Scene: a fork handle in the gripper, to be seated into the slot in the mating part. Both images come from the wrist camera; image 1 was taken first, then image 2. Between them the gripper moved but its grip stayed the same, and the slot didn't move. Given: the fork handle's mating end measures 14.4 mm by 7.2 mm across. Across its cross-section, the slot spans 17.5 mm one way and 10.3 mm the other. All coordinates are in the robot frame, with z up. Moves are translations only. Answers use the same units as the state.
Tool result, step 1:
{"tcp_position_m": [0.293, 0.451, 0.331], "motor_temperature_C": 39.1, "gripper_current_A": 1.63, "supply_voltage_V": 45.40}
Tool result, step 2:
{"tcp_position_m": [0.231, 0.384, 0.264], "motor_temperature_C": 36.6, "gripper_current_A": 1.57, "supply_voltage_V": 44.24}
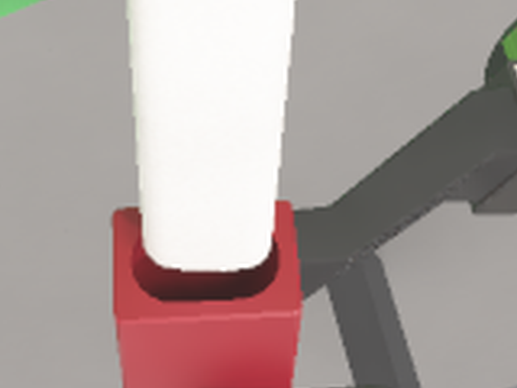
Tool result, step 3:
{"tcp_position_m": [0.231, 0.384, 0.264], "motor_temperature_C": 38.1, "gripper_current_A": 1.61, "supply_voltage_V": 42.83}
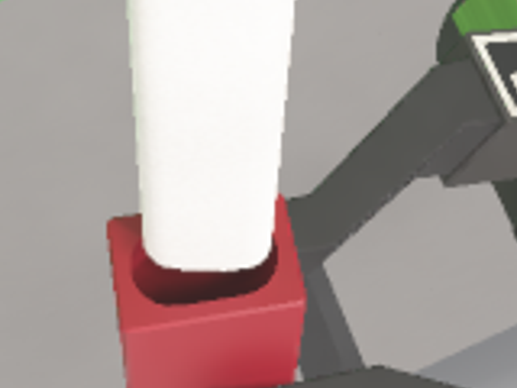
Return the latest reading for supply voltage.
42.83 V
